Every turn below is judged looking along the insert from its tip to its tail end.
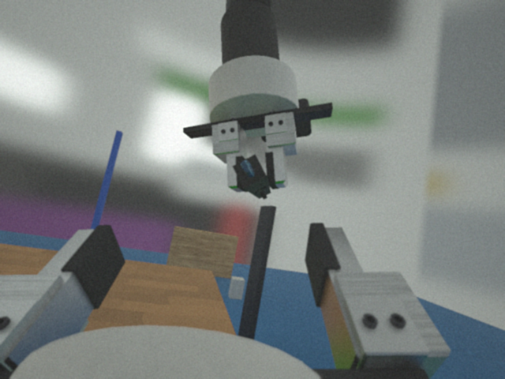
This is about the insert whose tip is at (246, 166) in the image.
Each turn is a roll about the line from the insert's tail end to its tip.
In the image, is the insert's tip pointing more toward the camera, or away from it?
Toward
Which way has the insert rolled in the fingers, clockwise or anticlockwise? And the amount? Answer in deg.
Anticlockwise, 23°
